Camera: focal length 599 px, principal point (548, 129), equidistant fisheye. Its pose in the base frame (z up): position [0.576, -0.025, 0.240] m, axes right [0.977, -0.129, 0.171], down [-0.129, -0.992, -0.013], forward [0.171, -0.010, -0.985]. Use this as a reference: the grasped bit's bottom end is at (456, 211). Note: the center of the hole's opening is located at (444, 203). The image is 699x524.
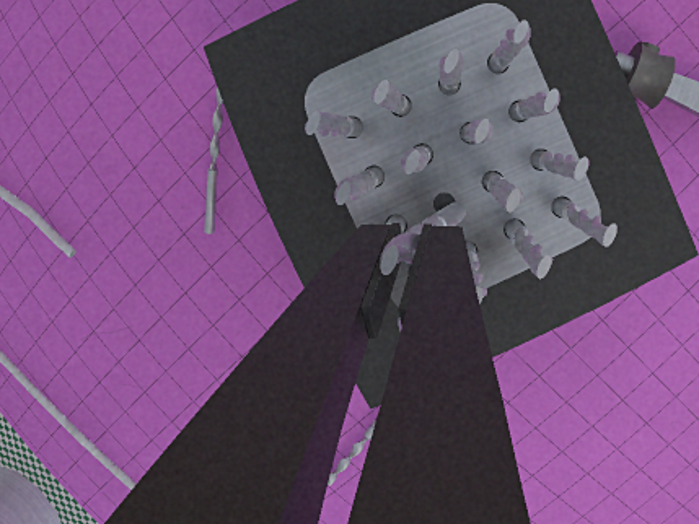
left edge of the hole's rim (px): (433, 203)
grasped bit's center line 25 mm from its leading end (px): (436, 226)
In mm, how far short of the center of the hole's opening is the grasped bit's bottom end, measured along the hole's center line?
Unclear from nearly end-on: about 0 to 13 mm. A look from the side would help.
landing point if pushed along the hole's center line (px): (455, 207)
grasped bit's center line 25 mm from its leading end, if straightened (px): (459, 228)
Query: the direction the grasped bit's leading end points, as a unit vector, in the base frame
[0.17, -0.04, -0.99]
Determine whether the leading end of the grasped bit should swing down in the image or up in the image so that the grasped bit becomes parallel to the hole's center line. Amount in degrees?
1 degree up
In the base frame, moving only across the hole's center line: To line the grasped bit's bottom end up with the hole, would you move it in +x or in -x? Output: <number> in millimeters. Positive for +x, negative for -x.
-2.6
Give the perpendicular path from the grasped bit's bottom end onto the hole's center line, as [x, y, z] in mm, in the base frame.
[-2.6, 1.2, 0.0]
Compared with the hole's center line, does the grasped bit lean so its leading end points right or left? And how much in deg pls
10 degrees right
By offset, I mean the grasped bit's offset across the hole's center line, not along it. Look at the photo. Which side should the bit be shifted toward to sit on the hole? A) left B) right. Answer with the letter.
A
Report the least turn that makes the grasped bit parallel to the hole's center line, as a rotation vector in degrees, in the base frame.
[2, 10, 0]
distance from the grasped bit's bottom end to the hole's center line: 2.9 mm
